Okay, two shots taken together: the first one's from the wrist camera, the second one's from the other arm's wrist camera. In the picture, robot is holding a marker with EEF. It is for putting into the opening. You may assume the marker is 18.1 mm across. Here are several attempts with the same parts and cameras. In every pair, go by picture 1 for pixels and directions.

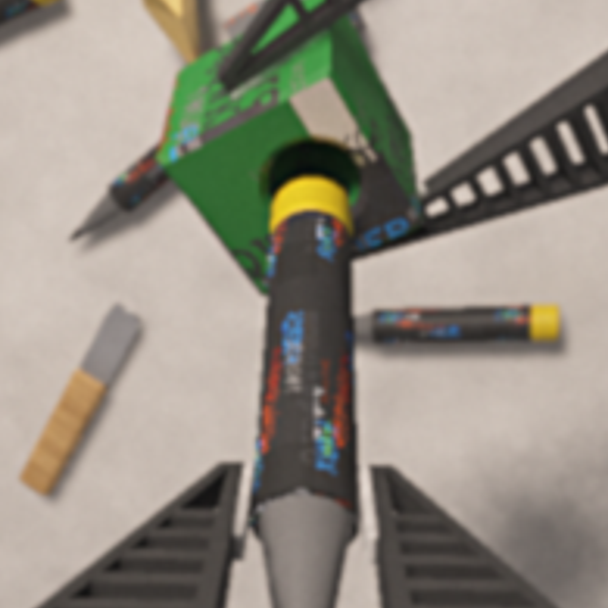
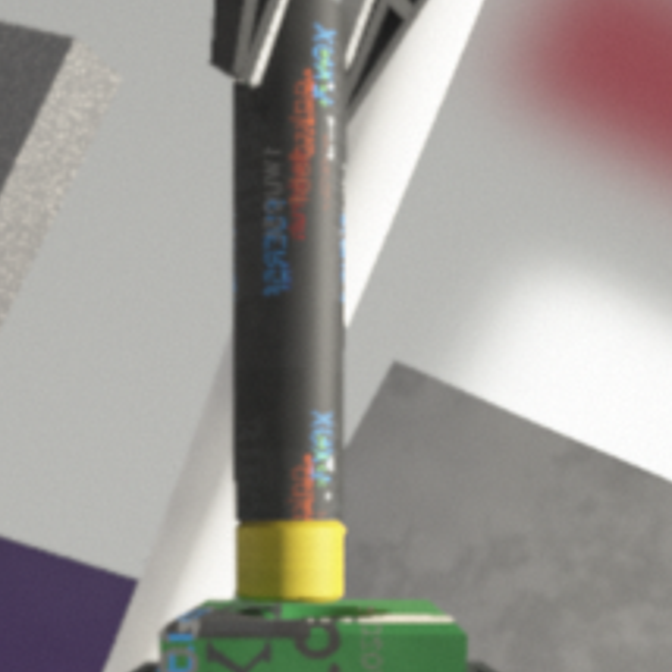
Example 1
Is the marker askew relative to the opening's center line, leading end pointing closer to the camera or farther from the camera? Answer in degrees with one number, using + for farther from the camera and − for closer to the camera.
0

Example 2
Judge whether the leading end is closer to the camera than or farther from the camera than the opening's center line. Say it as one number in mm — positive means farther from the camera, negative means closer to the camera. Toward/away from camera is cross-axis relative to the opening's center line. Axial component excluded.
5.5

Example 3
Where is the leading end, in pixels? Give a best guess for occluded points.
(312, 210)

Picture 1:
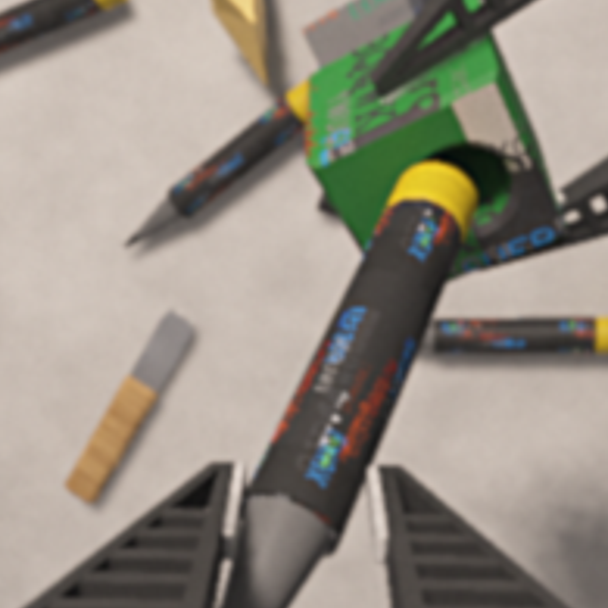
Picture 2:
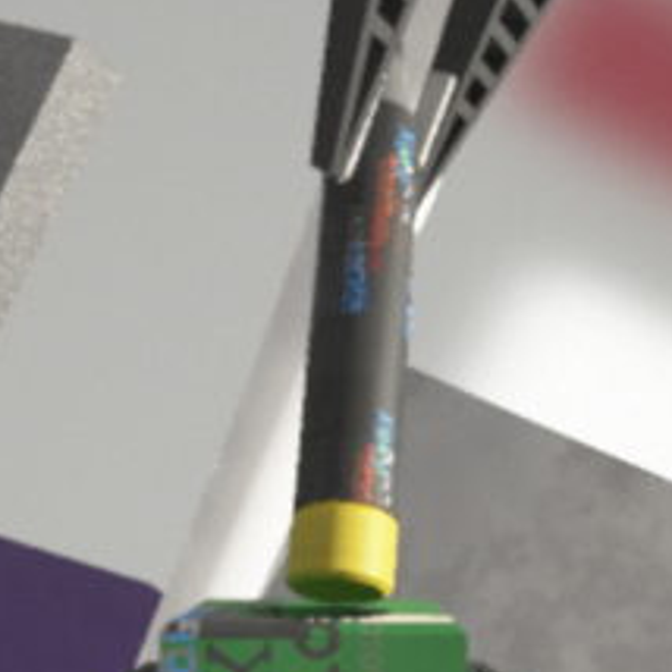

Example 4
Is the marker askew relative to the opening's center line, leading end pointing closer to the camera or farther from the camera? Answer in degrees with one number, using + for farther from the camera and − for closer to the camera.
-1

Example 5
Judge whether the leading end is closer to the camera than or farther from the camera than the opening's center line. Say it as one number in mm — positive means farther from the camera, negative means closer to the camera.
-2.3

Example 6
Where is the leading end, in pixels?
(438, 196)

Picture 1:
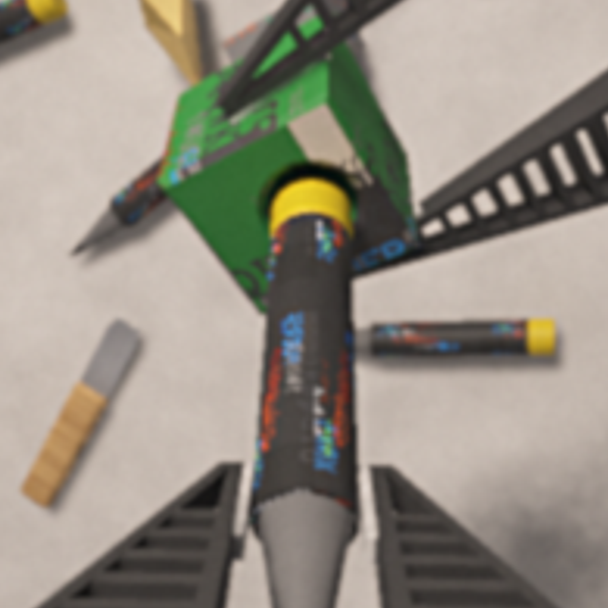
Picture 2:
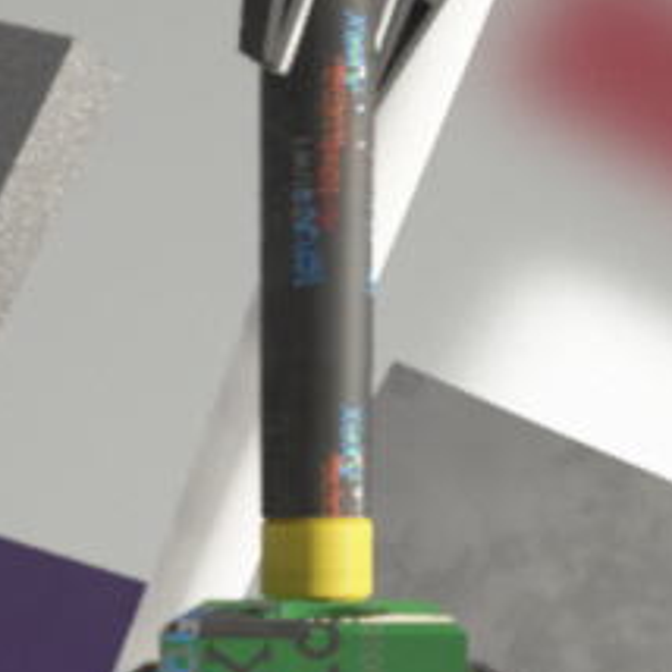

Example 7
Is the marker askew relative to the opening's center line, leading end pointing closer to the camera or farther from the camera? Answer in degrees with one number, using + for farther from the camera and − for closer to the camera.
0

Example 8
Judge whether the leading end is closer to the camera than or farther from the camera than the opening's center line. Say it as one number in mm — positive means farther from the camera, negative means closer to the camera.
0.0

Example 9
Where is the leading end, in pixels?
(312, 213)
